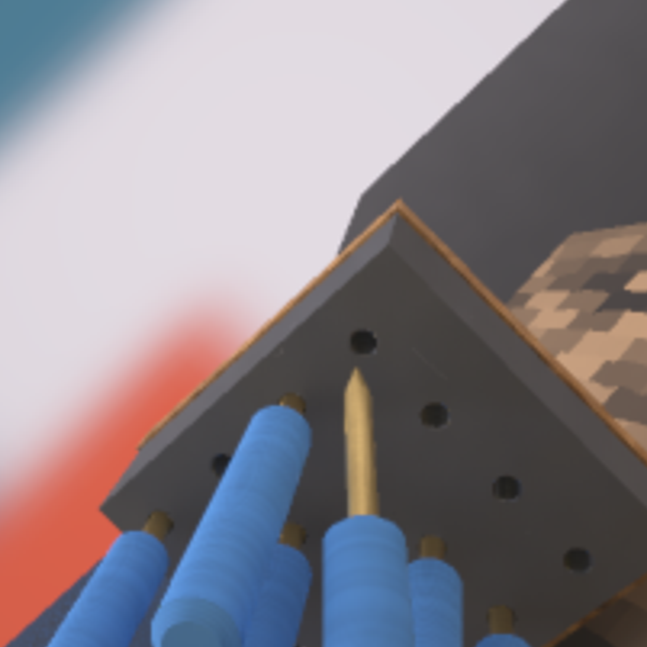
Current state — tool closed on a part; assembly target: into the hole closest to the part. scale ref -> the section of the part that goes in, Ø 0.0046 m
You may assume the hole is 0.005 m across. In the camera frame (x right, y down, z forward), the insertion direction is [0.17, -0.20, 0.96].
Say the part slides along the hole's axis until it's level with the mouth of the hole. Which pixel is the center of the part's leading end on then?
[363, 342]
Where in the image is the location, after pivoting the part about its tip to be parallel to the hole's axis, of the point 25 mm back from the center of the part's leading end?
[338, 432]
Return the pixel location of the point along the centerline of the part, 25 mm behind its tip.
[361, 477]
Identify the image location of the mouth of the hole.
[363, 343]
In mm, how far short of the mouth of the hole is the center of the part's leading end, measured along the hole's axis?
13 mm
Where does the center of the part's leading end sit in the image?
[356, 369]
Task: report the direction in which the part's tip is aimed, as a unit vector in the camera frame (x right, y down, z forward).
[0.02, -0.51, 0.86]
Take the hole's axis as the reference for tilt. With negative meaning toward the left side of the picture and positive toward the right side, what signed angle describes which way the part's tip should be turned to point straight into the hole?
+12°
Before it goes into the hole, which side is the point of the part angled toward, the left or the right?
It's angled toward the left.
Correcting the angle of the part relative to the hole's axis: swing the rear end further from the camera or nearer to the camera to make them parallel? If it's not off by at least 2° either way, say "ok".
Nearer
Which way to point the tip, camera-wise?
Away from the camera.
